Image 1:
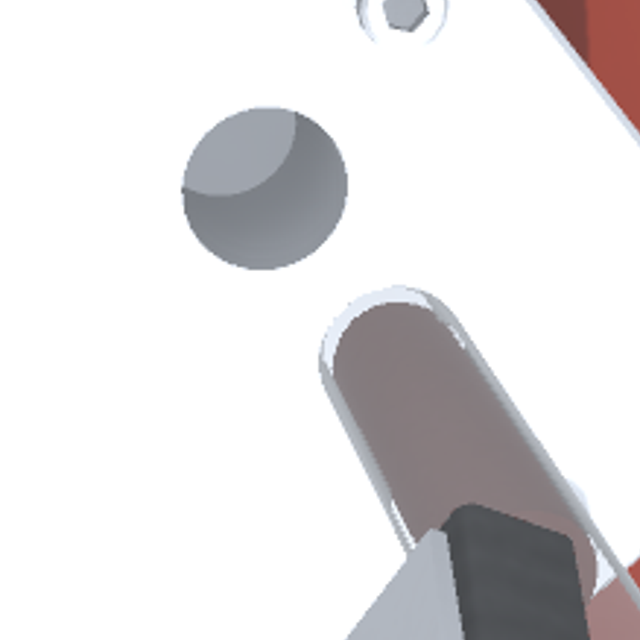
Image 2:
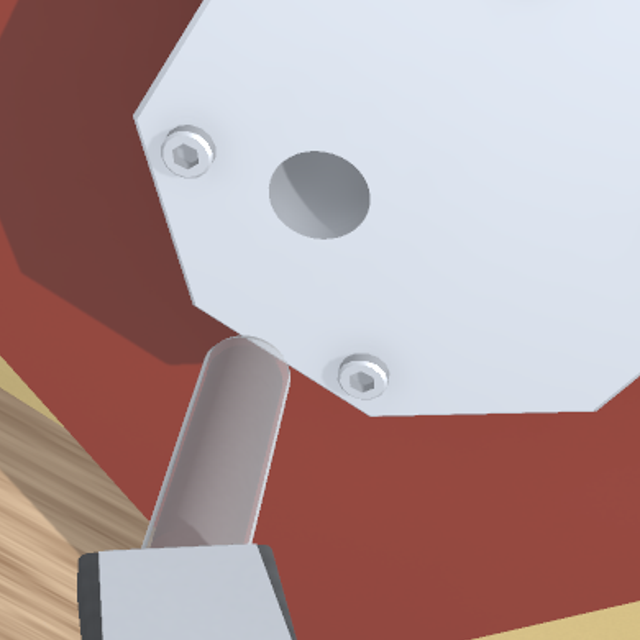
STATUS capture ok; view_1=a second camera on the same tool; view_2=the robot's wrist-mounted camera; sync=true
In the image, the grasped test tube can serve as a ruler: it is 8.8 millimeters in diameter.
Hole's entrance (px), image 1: (265, 189)
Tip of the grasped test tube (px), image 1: (388, 350)
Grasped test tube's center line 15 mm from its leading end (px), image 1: (453, 462)
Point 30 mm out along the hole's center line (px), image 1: (344, 310)
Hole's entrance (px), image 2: (318, 196)
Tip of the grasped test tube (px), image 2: (247, 368)
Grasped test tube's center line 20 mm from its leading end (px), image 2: (209, 500)
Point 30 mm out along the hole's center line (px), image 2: (260, 344)
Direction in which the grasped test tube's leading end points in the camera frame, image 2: [0.27, -0.58, 0.77]
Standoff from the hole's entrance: 36.0 mm
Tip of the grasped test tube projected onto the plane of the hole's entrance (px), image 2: (320, 184)
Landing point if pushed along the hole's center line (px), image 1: (285, 196)
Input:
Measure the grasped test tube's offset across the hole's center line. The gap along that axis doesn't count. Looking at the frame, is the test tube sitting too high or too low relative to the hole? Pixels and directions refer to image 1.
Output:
Too low
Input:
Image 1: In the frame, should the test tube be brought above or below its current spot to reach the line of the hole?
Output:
Above
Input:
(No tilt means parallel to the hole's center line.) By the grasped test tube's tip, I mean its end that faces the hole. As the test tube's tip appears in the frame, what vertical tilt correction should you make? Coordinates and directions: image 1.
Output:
Tip tilted down
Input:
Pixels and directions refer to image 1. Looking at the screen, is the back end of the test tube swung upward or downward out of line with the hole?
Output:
downward
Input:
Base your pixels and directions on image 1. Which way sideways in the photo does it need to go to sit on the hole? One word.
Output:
left
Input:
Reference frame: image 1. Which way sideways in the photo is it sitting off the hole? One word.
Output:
right
